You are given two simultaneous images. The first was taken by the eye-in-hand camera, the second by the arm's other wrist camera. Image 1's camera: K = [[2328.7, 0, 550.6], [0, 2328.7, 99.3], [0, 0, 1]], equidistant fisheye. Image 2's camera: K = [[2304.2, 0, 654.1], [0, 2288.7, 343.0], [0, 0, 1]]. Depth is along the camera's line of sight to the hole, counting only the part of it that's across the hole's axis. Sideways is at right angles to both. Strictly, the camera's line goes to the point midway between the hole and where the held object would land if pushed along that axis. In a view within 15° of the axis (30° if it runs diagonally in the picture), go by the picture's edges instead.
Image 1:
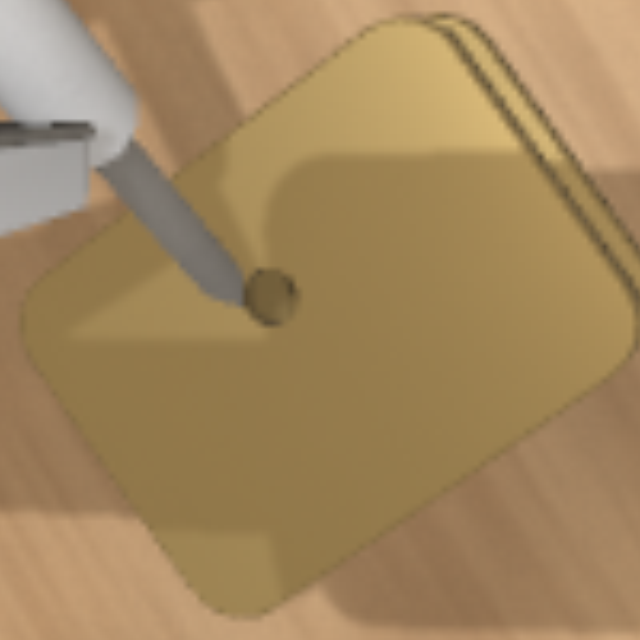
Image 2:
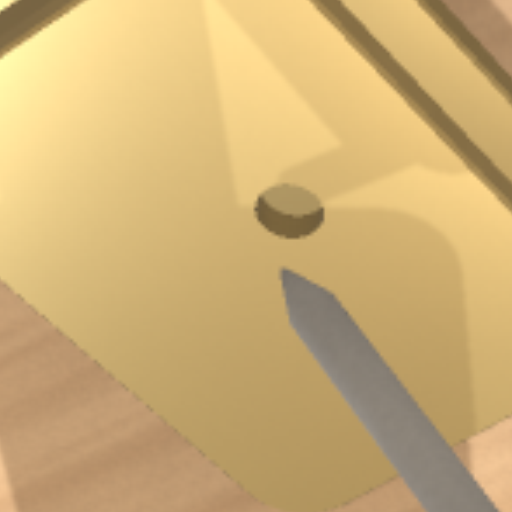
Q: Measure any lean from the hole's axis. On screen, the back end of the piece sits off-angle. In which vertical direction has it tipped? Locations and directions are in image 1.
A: Up
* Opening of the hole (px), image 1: (270, 296)
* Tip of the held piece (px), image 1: (241, 303)
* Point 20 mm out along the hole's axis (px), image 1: (202, 327)
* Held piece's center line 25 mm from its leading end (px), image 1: (147, 192)
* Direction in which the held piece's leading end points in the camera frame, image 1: [0.20, 0.45, 0.87]
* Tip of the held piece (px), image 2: (283, 270)
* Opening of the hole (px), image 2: (289, 211)
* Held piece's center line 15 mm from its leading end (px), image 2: (360, 374)
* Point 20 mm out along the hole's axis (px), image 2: (257, 372)
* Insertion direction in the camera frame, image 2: [0.00, -0.65, 0.76]
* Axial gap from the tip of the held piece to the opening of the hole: 0.0080 m
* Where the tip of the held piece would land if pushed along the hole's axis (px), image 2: (295, 209)
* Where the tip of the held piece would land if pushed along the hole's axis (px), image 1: (267, 292)
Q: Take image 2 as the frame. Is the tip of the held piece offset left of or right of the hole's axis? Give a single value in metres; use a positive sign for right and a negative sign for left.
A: 0.0004
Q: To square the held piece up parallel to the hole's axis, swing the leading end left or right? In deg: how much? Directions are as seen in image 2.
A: 28 deg right
